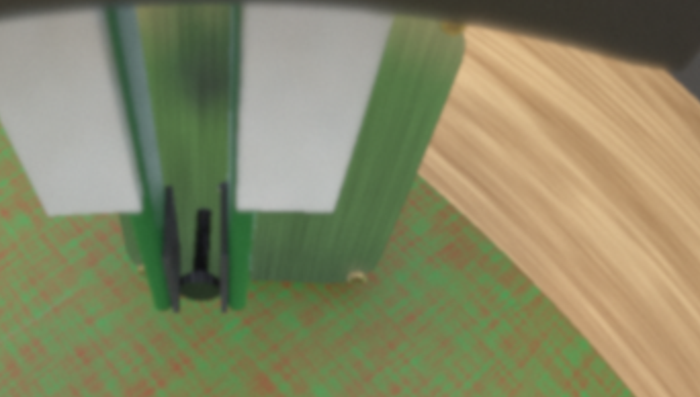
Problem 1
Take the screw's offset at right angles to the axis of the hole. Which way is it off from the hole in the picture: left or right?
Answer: Left
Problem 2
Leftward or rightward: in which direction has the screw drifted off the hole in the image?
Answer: Leftward
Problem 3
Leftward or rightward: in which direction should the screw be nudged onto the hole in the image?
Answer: Rightward
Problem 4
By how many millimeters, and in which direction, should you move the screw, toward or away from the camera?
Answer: 11 mm away from the camera
